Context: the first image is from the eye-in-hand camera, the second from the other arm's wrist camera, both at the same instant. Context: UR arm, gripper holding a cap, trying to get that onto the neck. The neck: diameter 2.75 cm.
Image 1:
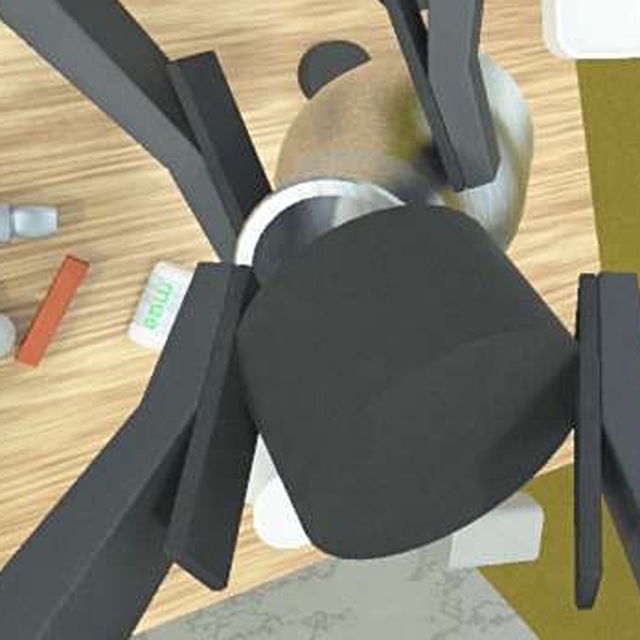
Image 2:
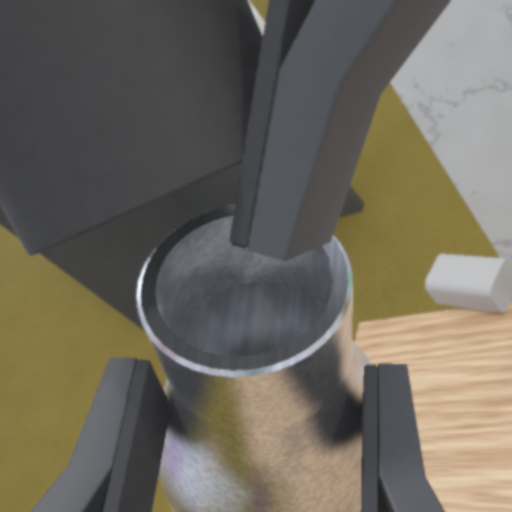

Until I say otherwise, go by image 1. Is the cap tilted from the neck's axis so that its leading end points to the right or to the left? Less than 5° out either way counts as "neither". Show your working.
Leading end at (373, 317)
20 mm back along its center line: (454, 448)
If it were straight, that would be at (329, 397)
The difference has a component of 112.4 px to the right
At about 10.02 px/mm, that's 112.4 / 10.02 = 11.2 mm
Its back end leans asin(11.2 / 20) = 34° that way, so its leading end points to the left
Final answer: Left
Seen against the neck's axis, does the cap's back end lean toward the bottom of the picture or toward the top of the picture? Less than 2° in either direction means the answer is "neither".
Down
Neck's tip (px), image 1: (335, 278)
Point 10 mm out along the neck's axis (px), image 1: (314, 306)
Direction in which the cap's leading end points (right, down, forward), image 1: [-0.50, -0.59, 0.64]
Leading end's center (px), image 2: (169, 193)
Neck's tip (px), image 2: (244, 280)
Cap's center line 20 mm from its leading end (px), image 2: (83, 17)
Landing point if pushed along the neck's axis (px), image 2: (190, 263)
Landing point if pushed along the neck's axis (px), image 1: (393, 279)
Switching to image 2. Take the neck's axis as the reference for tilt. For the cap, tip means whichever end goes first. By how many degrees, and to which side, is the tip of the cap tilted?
11° to the right
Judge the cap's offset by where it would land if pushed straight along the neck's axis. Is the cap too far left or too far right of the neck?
left
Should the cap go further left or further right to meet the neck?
right
